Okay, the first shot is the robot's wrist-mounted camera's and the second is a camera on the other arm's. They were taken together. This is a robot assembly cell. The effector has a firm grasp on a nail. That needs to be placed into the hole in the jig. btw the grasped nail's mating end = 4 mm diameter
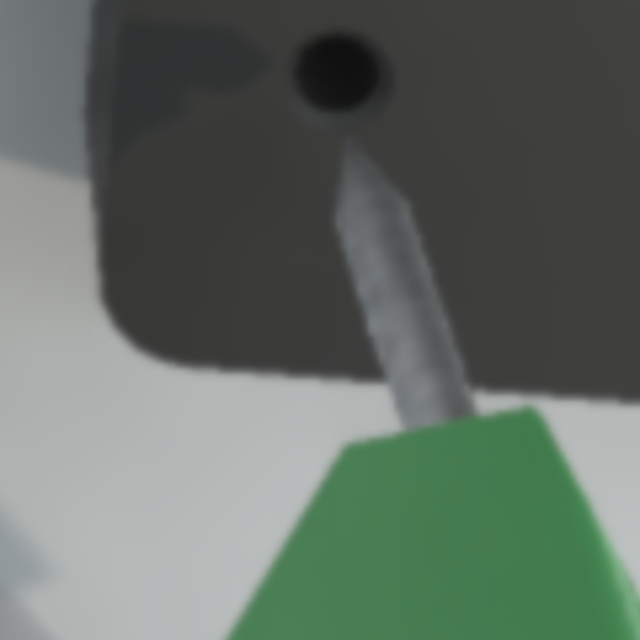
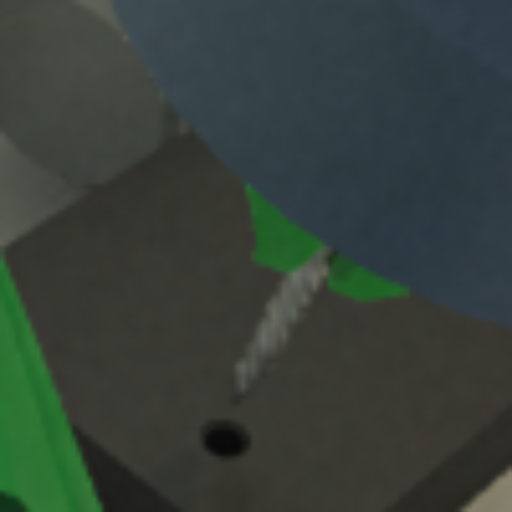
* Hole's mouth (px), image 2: (224, 438)
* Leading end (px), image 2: (232, 404)
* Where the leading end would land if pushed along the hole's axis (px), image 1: (335, 84)
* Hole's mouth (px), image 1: (338, 81)
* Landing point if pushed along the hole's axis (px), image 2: (225, 440)
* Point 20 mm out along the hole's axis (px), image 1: (380, 273)
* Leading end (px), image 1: (348, 143)
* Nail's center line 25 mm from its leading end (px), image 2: (309, 265)
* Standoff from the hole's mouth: 6.6 mm
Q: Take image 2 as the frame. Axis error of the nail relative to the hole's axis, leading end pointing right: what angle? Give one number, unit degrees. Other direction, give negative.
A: -12
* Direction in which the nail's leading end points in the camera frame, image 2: [-0.26, 0.65, 0.71]
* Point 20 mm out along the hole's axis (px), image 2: (248, 326)
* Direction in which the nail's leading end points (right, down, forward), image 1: [-0.29, -0.81, 0.51]
